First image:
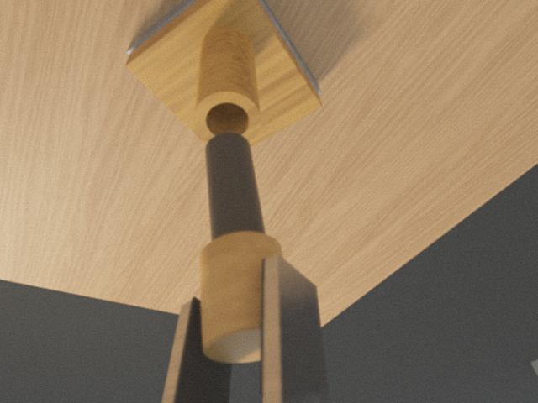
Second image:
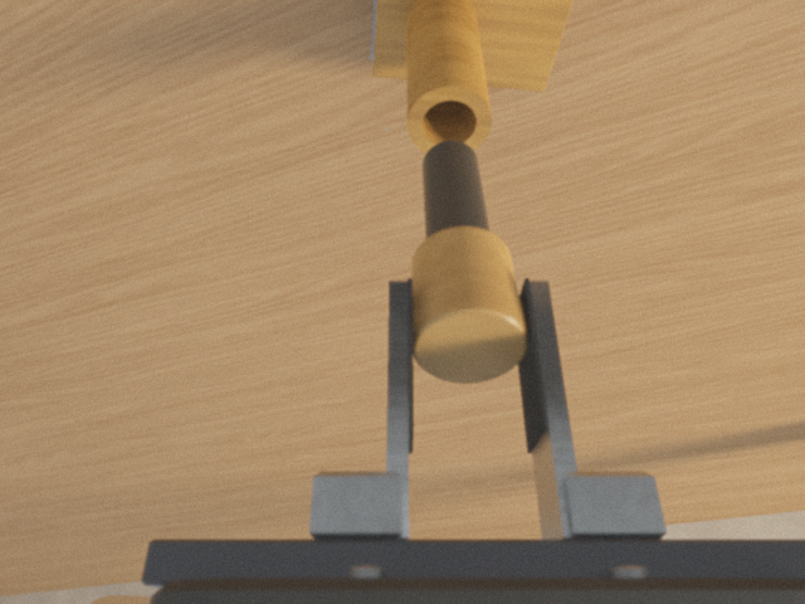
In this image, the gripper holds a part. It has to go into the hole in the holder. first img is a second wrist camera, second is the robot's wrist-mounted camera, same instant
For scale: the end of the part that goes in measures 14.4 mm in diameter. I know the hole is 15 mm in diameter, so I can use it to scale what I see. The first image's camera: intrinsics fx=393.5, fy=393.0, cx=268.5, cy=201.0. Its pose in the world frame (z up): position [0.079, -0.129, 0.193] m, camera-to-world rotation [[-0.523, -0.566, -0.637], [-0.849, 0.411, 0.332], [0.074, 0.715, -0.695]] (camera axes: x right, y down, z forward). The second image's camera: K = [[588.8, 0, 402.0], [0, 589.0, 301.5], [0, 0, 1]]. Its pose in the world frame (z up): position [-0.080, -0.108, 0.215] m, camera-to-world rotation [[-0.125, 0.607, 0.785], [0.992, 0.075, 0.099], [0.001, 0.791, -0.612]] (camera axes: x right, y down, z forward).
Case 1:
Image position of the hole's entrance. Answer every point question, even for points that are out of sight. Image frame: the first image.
(227,121)
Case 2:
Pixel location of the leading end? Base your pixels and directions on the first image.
(227,146)
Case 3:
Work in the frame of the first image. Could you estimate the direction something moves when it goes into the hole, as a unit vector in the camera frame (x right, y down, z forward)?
[-0.07, -0.71, 0.70]
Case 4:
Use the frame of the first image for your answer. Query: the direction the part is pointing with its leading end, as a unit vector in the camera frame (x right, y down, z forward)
[-0.15, -0.77, 0.62]
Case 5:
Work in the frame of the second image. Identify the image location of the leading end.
(449,162)
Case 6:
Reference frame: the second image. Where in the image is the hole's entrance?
(449,124)
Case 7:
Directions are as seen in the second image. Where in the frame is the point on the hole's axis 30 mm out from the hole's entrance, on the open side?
(455,199)
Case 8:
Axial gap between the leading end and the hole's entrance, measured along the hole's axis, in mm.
15 mm
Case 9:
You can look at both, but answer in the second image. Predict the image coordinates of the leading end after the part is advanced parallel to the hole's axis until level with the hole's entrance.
(446,126)
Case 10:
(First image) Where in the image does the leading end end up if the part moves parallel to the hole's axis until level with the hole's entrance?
(227,119)
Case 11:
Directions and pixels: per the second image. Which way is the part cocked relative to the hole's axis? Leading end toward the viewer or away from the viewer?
away
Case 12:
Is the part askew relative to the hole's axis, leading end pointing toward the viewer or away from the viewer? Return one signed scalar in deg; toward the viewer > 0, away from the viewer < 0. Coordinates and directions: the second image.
-7
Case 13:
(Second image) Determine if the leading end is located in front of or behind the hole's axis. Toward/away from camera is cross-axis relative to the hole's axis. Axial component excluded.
behind
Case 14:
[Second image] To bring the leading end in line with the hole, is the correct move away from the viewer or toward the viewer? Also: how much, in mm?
toward, 1 mm
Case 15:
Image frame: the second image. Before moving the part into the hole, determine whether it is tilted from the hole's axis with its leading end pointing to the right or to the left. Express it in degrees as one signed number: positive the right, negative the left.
-1
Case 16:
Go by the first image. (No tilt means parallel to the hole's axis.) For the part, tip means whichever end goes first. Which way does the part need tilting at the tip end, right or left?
Right
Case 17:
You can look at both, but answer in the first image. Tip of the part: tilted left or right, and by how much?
Left by 5°
